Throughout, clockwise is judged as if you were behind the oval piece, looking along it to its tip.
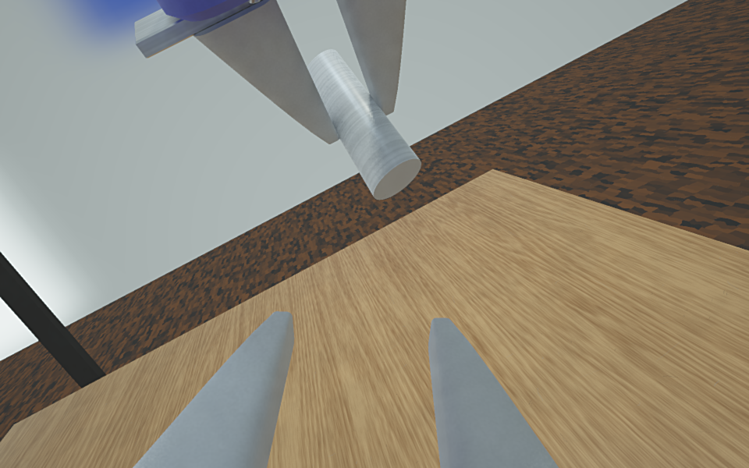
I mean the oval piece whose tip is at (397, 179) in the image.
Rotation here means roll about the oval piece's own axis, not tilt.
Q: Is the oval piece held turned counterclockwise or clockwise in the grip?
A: clockwise

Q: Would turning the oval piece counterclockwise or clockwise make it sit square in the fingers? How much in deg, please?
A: 18.2° counterclockwise
